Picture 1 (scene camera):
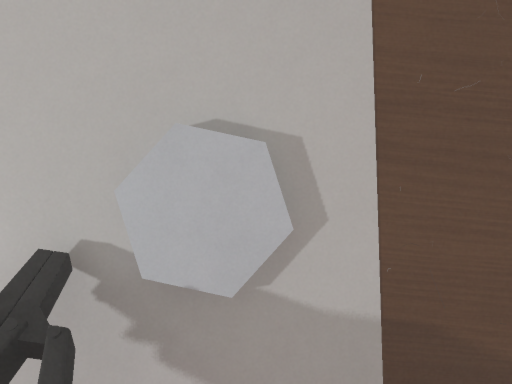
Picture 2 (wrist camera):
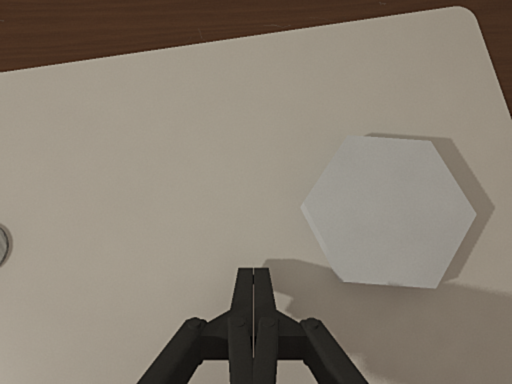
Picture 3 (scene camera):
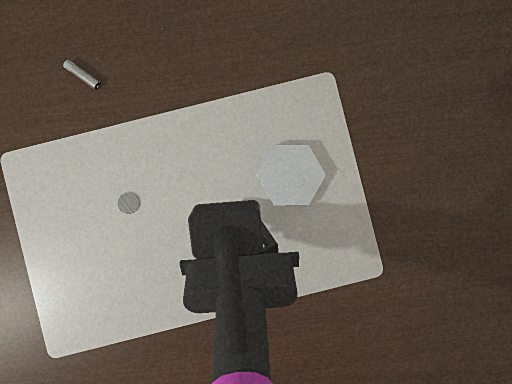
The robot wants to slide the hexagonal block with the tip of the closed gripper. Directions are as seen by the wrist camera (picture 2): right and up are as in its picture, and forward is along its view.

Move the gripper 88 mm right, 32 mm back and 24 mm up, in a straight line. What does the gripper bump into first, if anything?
Nothing
